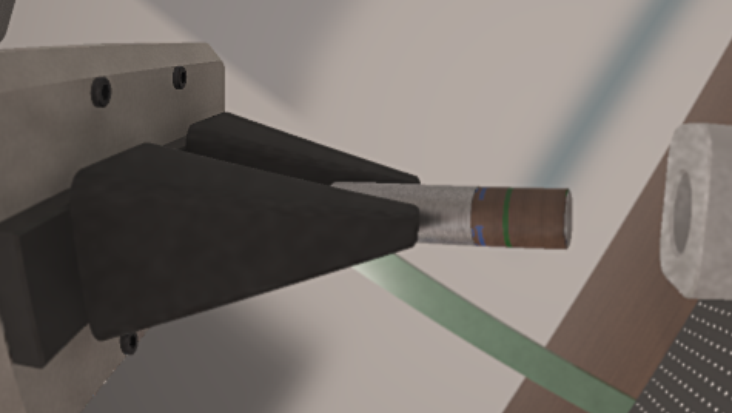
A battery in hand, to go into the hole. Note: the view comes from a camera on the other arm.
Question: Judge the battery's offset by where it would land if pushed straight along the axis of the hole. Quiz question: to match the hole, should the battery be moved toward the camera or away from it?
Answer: Toward it
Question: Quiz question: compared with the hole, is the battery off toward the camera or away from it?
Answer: Away from it
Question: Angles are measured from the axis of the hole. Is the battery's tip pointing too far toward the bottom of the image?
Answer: No
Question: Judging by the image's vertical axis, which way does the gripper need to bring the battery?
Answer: Up
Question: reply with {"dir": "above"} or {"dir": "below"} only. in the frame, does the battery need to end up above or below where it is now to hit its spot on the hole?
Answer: {"dir": "above"}
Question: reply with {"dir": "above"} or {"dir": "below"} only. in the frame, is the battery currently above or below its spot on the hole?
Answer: {"dir": "below"}
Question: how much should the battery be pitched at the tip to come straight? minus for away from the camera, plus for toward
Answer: -11°
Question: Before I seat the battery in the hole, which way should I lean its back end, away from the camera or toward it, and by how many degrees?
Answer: Toward the camera, by 11 degrees.
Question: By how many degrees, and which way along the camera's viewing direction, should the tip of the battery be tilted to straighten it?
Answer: 11° away from the camera
